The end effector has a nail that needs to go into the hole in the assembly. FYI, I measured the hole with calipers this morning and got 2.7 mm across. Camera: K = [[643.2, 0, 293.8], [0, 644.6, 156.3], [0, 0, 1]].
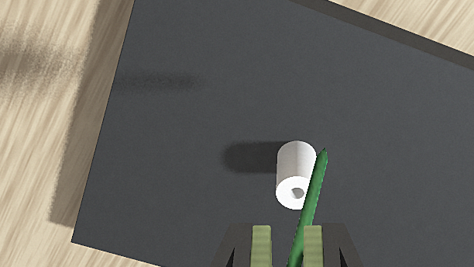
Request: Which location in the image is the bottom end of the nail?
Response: (324, 148)
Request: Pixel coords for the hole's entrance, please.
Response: (297, 193)
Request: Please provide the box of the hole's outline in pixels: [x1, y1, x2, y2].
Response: [289, 187, 304, 198]
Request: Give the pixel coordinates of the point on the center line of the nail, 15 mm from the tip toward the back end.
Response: (308, 209)
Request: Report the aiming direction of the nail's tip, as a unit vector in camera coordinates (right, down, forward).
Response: [0.19, -0.57, 0.80]
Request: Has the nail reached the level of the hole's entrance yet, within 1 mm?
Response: no
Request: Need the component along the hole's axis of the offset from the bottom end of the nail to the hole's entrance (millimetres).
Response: 10.2
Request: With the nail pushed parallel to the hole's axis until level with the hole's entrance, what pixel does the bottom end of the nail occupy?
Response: (322, 114)
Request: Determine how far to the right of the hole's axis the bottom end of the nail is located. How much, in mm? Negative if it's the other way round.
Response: 5.0
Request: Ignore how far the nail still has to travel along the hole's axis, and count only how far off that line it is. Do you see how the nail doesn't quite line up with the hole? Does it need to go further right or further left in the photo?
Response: It needs to go further left.
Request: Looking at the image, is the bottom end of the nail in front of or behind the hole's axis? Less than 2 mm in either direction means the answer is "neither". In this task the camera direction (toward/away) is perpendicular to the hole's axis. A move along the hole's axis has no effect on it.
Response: in front
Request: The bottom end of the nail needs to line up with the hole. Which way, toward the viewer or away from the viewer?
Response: away
